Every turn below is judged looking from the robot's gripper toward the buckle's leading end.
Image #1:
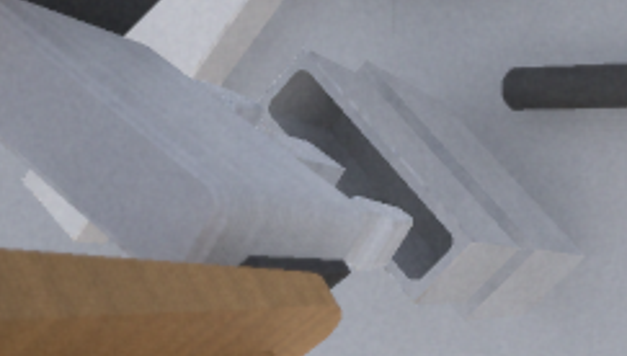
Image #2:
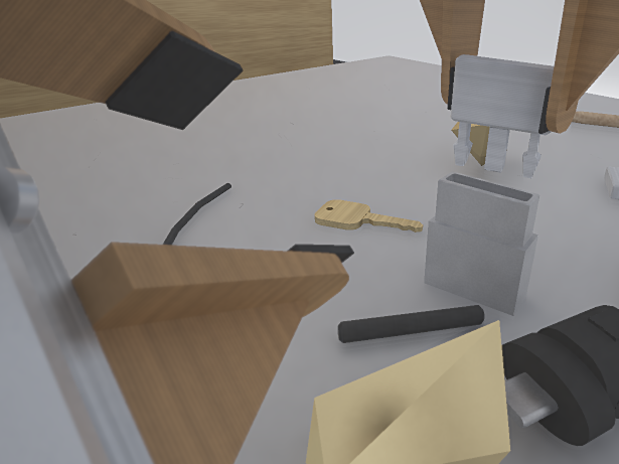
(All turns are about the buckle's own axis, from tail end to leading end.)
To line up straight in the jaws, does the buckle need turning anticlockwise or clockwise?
Clockwise
